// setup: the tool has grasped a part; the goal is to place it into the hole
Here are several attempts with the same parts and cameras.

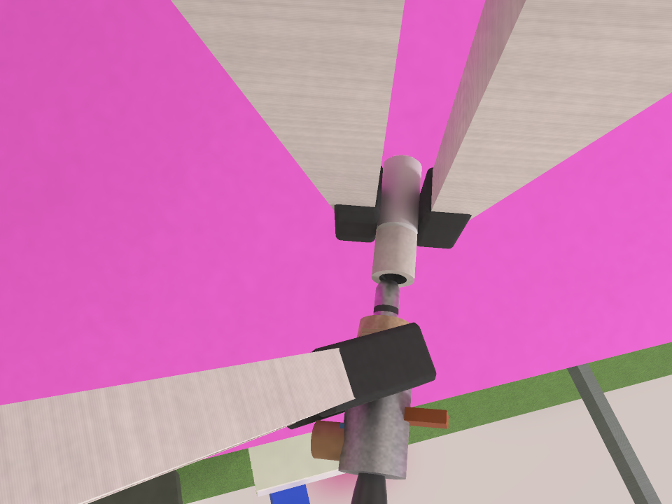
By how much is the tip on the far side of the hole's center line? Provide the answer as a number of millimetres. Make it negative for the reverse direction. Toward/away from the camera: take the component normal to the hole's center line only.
2

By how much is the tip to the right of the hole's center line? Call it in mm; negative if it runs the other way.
-1

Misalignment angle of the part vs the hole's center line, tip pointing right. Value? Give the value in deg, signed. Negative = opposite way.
0.0
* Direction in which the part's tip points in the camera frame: [0.12, -0.90, 0.43]

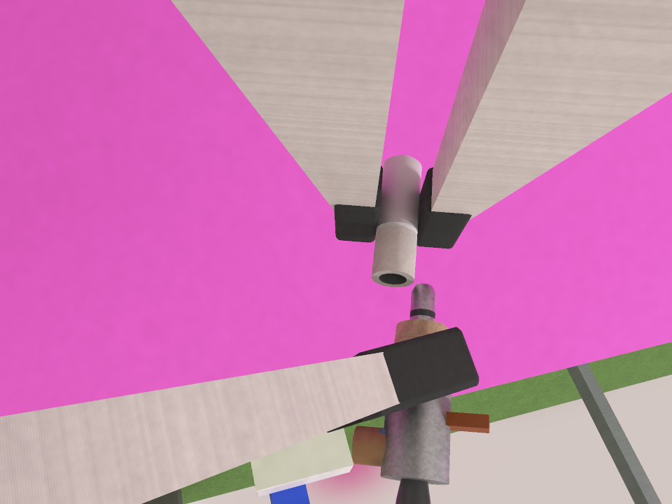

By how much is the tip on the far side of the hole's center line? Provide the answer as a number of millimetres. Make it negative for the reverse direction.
2

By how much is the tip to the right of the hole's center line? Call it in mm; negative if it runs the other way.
5

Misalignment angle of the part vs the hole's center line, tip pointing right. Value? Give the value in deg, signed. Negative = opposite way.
-0.5
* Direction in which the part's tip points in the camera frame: [0.11, -0.90, 0.42]

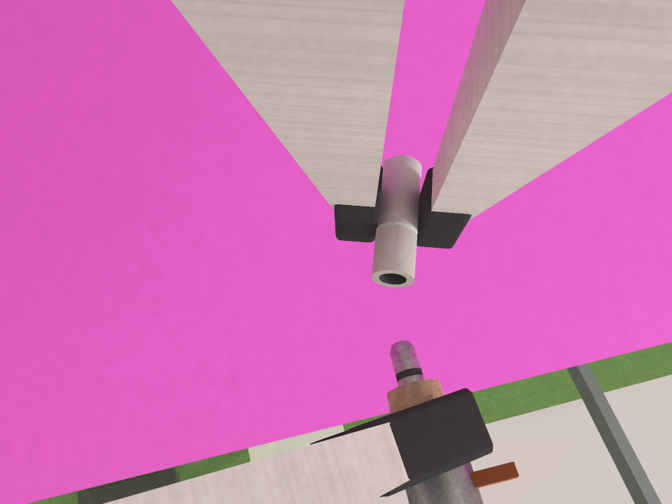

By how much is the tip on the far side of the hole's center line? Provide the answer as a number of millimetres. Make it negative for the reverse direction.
0

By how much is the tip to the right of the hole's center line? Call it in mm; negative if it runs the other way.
2

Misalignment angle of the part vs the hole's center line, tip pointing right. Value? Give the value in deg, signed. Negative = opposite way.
-19.4
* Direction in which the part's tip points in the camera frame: [-0.21, -0.86, 0.46]

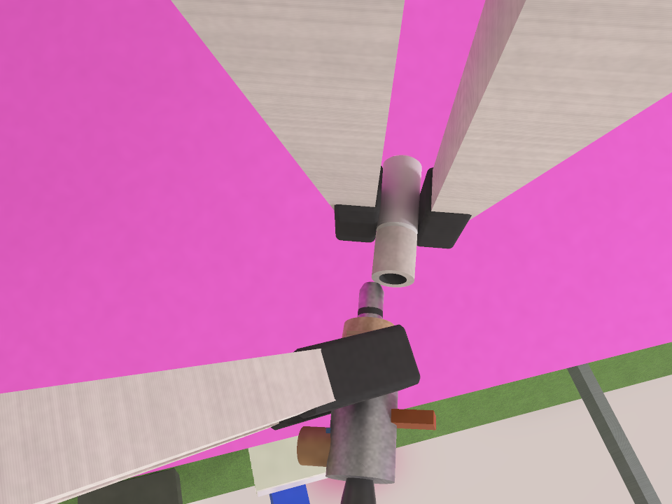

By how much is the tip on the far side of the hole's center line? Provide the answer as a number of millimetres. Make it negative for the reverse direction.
1

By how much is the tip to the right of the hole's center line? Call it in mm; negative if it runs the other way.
-3

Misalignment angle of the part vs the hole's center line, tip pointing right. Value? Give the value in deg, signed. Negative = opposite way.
-2.0
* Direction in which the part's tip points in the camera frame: [0.09, -0.89, 0.45]

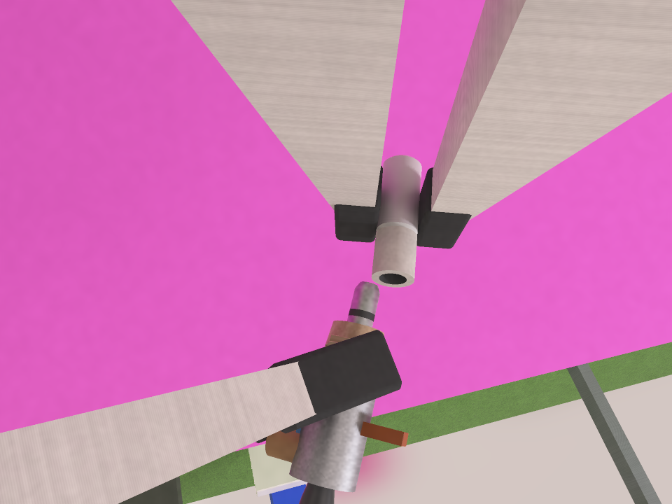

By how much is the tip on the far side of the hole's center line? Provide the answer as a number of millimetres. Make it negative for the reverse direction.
-3

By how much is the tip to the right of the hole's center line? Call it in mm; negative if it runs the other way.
-4

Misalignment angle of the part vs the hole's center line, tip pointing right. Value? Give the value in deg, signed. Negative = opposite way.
7.4
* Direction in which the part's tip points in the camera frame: [0.24, -0.93, 0.27]

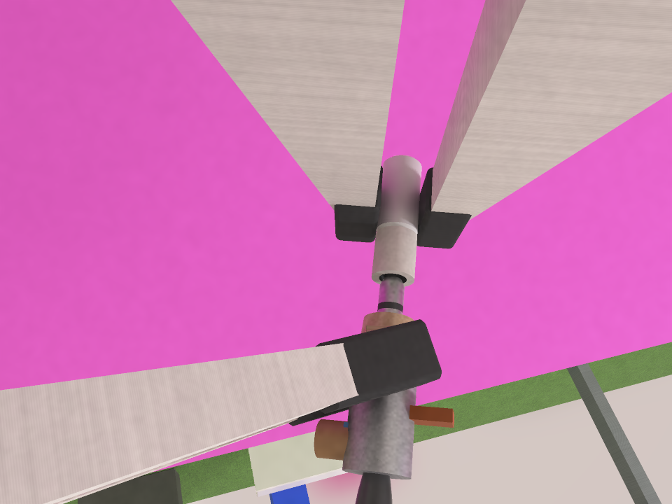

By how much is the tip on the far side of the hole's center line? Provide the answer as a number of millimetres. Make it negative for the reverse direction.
0

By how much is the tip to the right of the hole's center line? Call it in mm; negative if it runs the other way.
0

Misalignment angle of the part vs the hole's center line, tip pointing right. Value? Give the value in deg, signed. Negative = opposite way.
0.0
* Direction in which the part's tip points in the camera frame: [0.12, -0.90, 0.43]

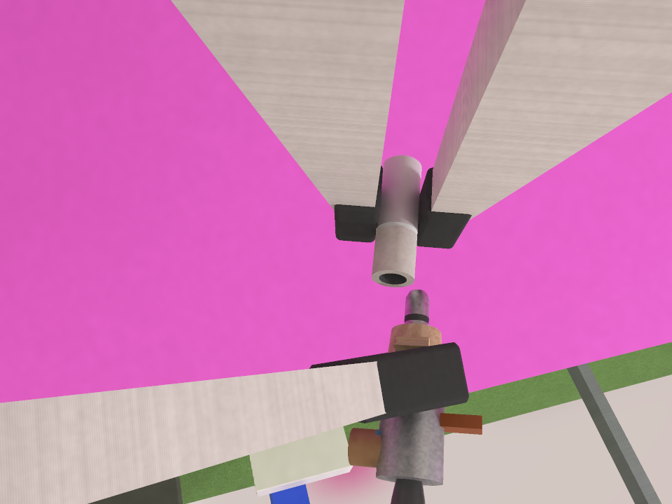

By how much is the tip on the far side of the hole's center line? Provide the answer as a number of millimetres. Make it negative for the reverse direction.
5

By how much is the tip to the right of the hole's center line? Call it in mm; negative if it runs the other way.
5

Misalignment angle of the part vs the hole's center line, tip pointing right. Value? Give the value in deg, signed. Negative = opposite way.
-0.8
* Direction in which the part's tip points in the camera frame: [0.11, -0.88, 0.46]
